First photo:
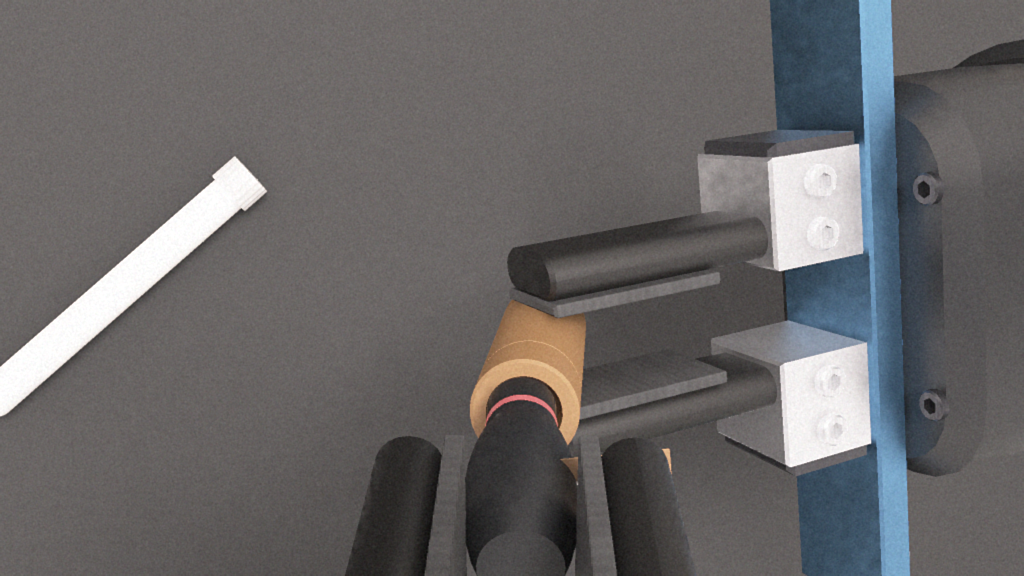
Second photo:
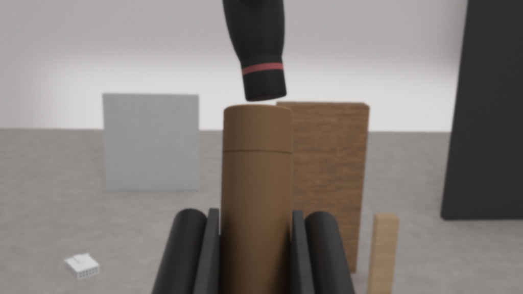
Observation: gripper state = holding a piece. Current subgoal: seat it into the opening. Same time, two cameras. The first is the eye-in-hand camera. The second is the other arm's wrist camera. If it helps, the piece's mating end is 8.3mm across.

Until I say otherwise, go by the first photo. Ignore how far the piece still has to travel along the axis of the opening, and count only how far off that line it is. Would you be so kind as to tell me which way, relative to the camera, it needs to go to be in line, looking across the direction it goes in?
Away from the camera
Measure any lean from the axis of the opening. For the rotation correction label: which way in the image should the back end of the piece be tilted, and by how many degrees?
Left, 6°
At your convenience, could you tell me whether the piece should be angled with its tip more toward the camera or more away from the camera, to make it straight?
Away
